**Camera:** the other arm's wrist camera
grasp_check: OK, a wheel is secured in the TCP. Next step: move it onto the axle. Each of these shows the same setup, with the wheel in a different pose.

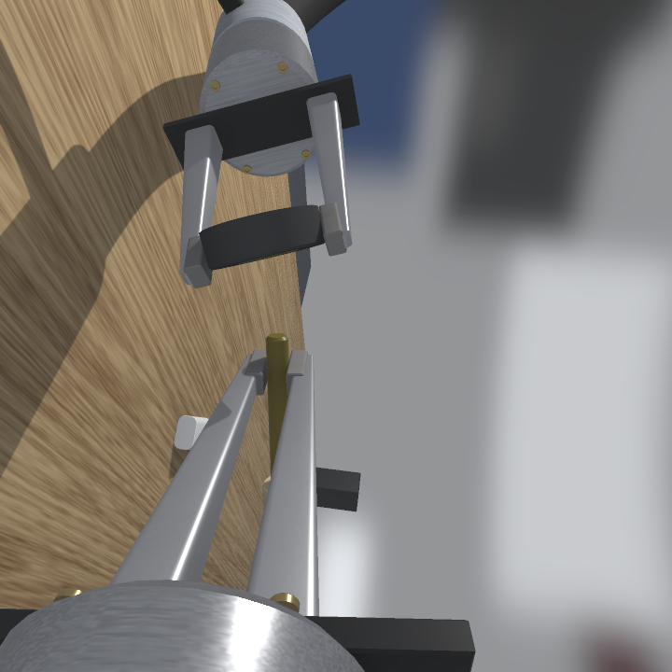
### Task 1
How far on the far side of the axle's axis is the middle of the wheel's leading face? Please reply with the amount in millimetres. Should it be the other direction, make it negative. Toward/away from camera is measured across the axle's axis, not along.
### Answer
1.5
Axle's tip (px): (277, 335)
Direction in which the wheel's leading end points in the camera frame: [0.23, 0.96, 0.16]

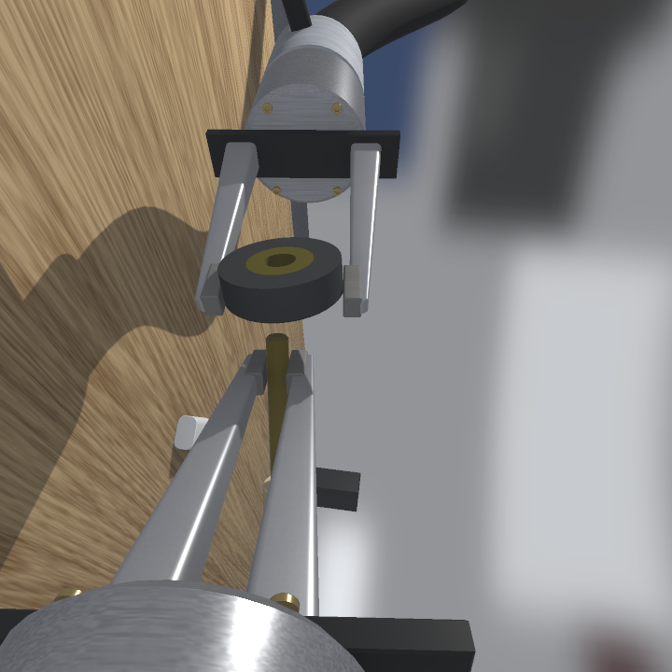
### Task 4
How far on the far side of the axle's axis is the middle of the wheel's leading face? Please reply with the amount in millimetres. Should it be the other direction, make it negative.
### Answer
-2.0
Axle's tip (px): (277, 335)
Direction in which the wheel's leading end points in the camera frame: [0.07, 0.84, 0.54]

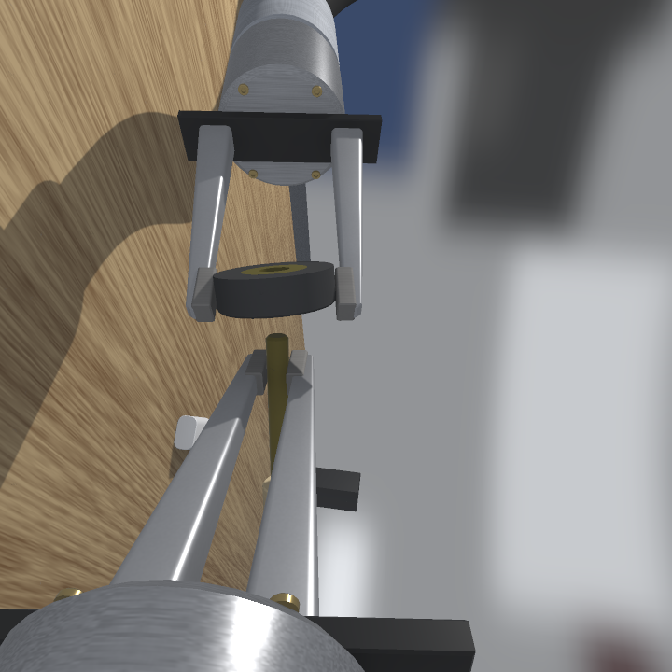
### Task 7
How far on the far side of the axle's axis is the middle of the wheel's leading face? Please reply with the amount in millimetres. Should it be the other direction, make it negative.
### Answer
-1.4
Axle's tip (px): (277, 335)
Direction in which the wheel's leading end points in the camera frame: [0.07, 0.96, 0.26]

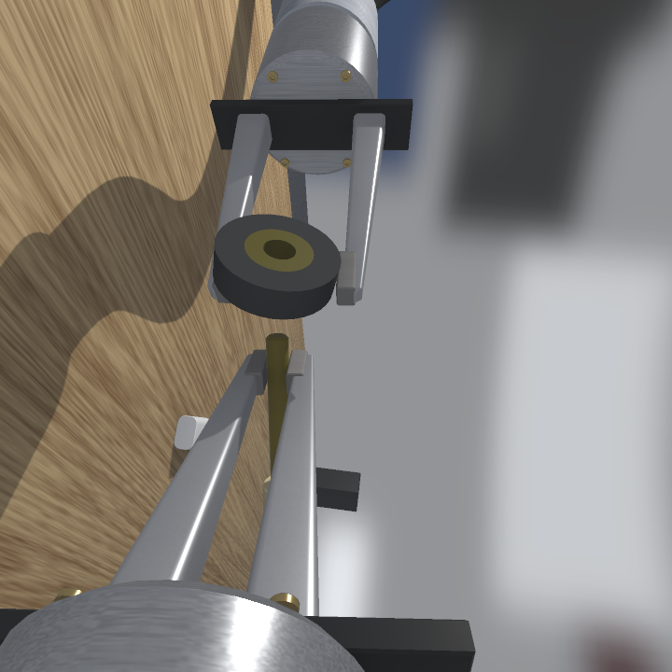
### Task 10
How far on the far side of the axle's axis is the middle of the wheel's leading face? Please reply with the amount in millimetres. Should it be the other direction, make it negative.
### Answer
-1.8
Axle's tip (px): (277, 335)
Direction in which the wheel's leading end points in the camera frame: [-0.23, 0.69, 0.68]

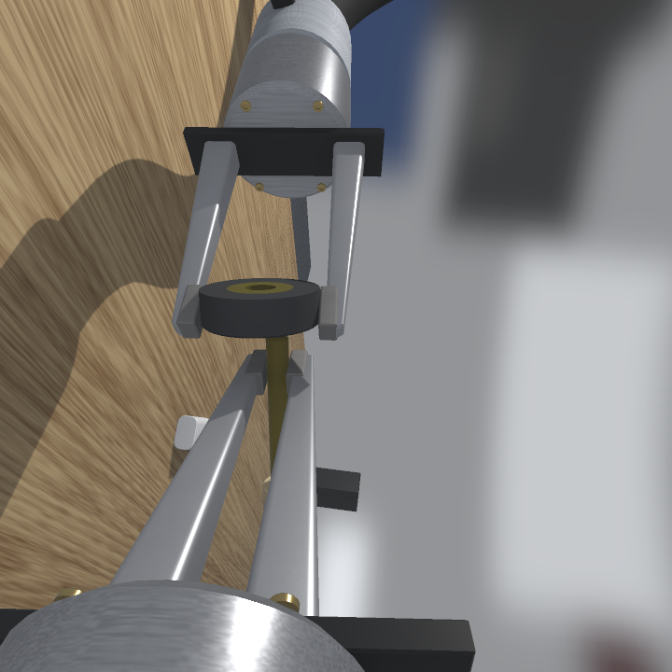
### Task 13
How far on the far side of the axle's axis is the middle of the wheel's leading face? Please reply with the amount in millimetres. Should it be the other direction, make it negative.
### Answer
-0.9
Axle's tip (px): (277, 335)
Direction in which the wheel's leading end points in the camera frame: [-0.01, 0.96, 0.27]

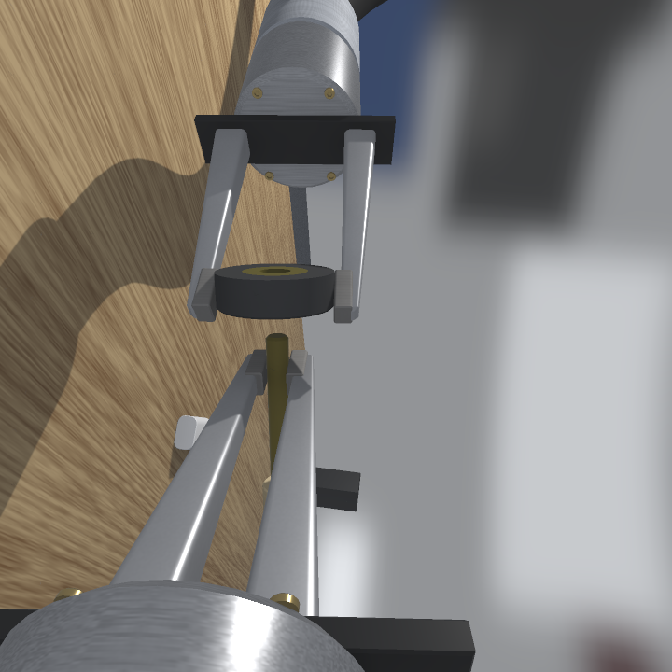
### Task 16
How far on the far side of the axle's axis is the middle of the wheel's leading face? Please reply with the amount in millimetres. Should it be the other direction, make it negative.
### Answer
0.0
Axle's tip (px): (277, 335)
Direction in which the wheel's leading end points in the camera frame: [-0.01, 0.96, 0.27]

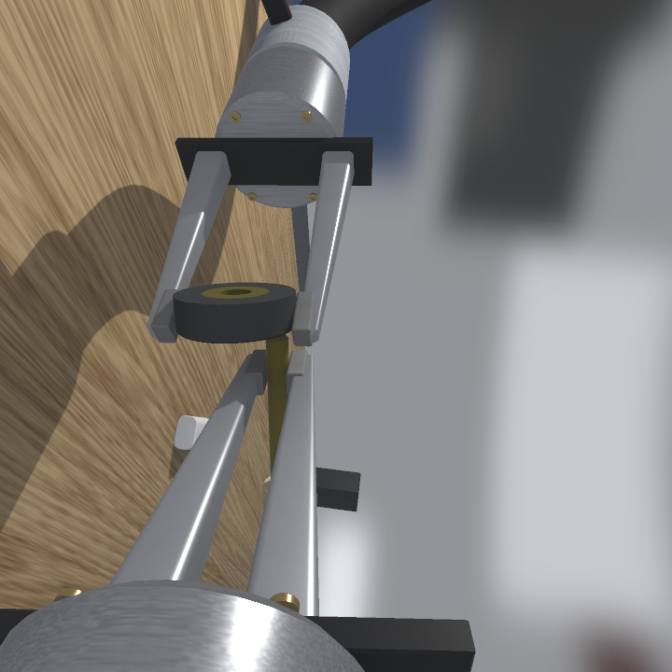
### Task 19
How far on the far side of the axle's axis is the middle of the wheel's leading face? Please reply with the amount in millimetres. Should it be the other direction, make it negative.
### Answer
-0.7
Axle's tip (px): (277, 335)
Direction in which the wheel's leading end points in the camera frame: [0.00, 0.96, 0.26]

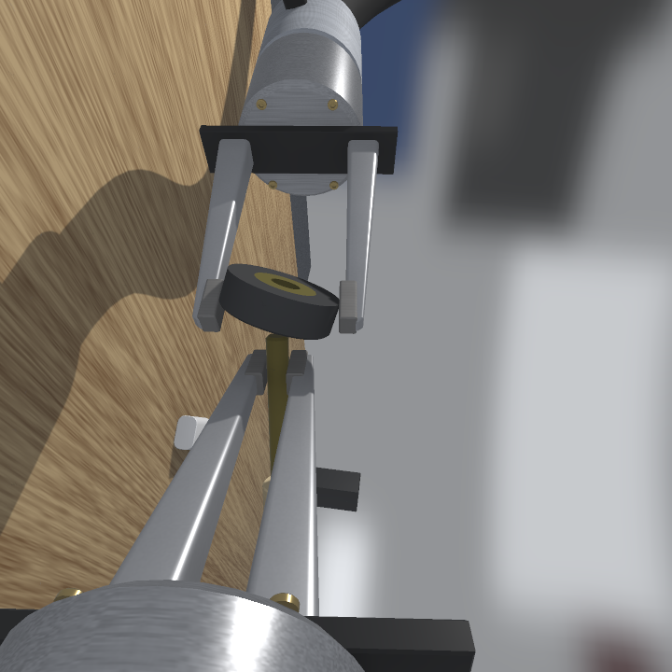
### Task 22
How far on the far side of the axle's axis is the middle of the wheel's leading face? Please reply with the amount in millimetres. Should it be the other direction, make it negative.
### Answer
1.9
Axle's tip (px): (277, 335)
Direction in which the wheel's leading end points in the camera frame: [-0.32, 0.91, 0.26]
